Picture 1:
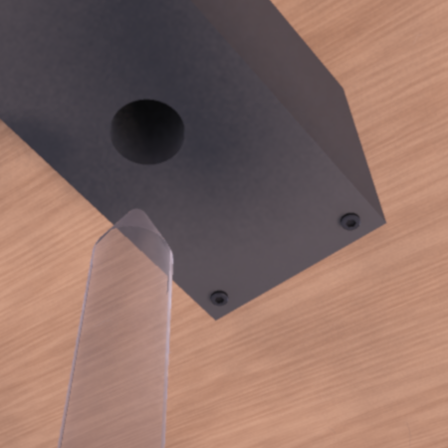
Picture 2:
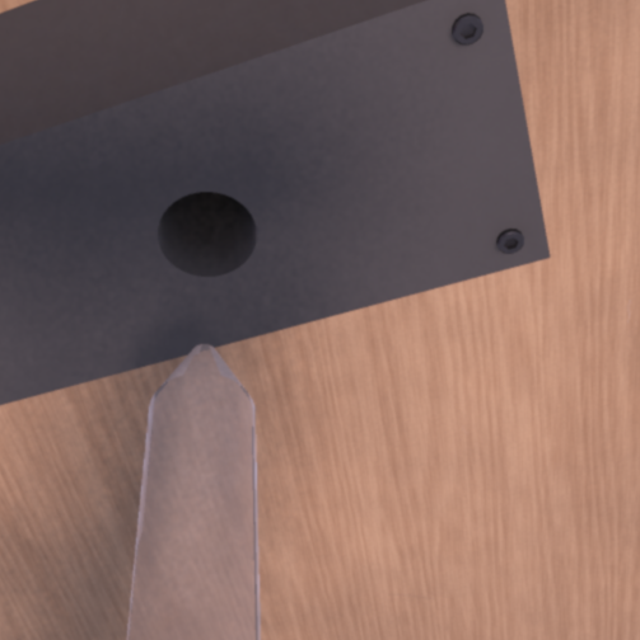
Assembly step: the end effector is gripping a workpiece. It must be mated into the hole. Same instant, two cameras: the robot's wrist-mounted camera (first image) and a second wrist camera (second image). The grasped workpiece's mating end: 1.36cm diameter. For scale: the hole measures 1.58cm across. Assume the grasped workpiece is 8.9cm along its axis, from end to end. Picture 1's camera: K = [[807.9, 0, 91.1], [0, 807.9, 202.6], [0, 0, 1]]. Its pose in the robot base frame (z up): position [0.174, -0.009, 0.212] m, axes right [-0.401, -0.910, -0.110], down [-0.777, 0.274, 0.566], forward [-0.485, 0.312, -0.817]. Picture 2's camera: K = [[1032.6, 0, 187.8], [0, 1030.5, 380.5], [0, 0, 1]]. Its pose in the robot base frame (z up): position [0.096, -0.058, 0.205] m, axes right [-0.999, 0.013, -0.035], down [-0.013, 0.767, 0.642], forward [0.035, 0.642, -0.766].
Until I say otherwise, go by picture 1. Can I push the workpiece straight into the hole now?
Yes. It's lined up and straight, so guide it straight in.
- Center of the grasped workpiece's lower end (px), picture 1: x=136, y=216
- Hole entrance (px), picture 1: x=147, y=132
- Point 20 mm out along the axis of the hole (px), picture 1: x=141, y=185
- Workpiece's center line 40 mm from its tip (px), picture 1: x=118, y=383
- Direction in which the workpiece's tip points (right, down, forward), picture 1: [0.11, -0.57, 0.82]
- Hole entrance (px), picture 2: x=207, y=235
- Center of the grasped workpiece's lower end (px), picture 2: x=204, y=353
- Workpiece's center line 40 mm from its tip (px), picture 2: x=195, y=587
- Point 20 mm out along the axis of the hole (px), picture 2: x=204, y=310
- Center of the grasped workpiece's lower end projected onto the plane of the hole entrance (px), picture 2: x=208, y=237
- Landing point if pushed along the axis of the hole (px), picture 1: x=146, y=134
